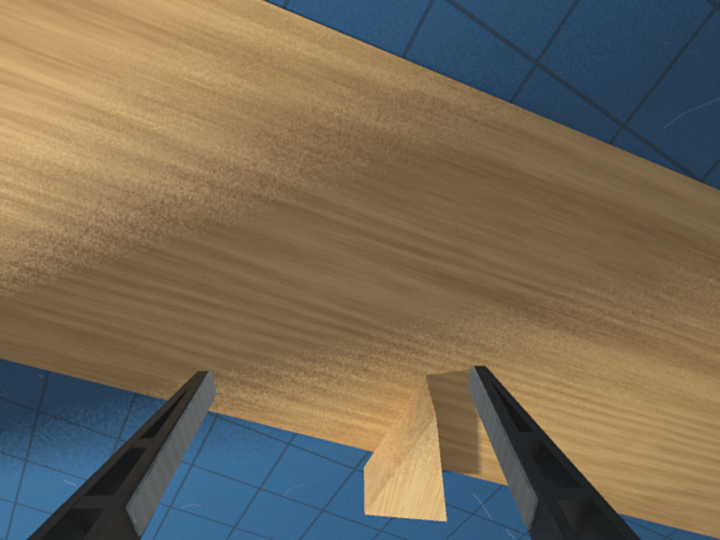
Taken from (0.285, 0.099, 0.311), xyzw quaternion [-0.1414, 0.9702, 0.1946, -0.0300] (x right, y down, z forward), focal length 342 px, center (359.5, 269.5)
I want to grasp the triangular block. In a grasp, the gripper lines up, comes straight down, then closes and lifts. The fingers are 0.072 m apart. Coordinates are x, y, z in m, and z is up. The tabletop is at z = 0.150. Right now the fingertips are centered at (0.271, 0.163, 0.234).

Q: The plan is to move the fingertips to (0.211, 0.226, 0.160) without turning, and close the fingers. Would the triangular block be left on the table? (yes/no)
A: no

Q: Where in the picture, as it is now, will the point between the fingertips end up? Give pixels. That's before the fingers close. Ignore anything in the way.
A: (420, 399)
